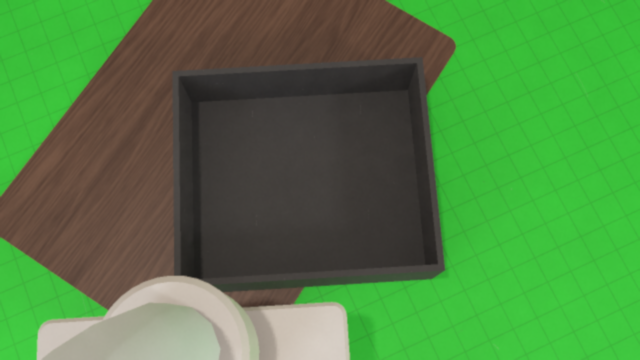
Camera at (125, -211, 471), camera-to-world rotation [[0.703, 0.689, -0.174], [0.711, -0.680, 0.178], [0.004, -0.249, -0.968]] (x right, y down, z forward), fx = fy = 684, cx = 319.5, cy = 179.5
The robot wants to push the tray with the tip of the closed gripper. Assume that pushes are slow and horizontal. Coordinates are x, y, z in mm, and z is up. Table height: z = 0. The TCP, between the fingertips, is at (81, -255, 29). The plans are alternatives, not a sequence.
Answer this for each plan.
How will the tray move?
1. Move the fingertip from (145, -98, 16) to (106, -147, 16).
It slides, and turns clockwise by about 20° (seen from above).
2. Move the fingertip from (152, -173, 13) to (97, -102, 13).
It slides, and turns counterclockwise by about 25° (seen from above).
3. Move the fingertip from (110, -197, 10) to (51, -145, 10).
It slides along with almost no turn.
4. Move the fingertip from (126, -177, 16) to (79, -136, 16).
It slides, and turns counterclockwise by about 10° (seen from above).
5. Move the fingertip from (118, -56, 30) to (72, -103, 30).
It slides along with almost no turn.
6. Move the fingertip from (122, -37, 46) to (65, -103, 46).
It slides along with almost no turn.
